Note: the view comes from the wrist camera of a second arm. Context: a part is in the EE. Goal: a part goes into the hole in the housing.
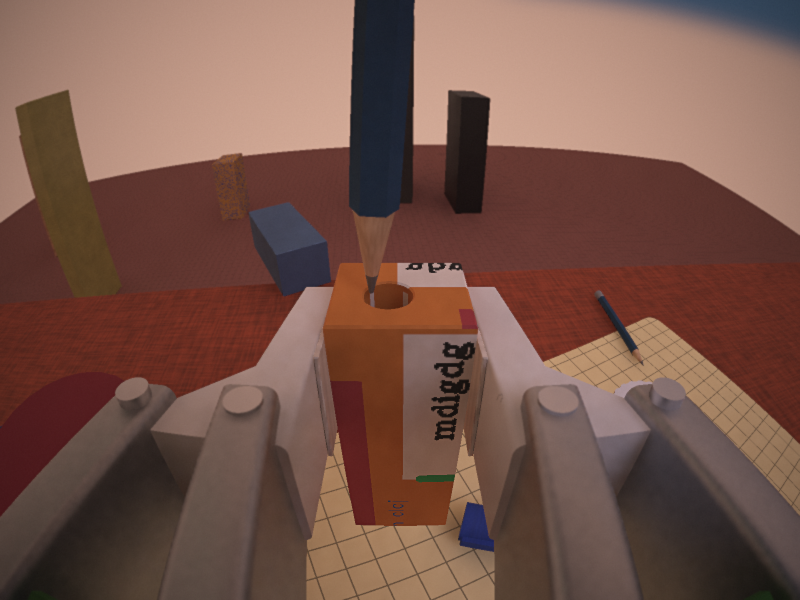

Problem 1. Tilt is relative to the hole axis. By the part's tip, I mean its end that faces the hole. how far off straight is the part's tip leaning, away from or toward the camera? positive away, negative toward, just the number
+5.1°
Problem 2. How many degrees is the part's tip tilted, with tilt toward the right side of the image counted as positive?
-3.4°
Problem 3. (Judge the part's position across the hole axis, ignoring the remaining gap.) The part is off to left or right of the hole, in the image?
Left
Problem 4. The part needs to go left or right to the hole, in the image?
Right
